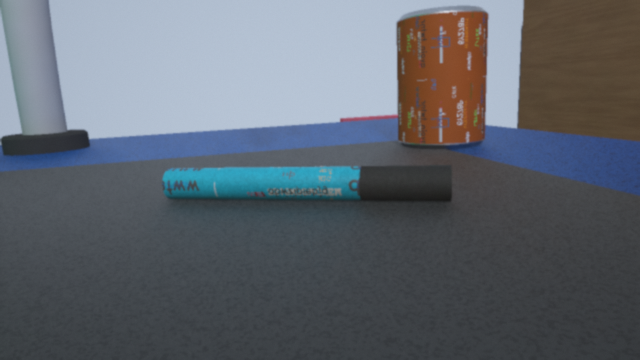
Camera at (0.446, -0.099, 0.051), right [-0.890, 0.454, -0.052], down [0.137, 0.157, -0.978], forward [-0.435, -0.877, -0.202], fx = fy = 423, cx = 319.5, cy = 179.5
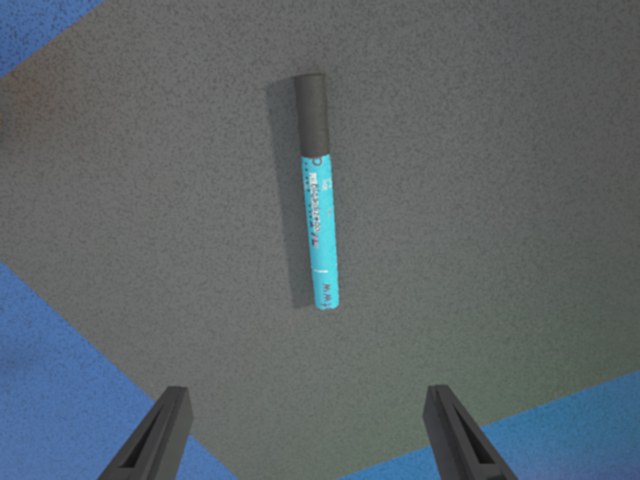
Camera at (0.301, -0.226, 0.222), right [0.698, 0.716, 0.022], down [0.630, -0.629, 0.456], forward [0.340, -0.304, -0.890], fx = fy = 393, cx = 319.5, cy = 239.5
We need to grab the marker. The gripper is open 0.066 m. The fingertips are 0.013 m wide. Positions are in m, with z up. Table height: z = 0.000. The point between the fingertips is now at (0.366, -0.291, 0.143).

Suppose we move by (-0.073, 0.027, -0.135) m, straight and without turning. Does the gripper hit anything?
Yes.

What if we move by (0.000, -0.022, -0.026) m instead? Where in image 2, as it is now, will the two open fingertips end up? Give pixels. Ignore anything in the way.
(173, 372) and (358, 371)

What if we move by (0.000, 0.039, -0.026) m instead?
(292, 269) and (502, 269)

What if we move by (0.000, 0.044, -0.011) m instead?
(302, 288) and (541, 288)

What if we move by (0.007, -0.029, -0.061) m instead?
(200, 330) and (347, 330)

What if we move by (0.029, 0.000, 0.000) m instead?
(268, 448) and (481, 446)

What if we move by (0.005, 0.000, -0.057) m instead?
(238, 294) and (396, 294)
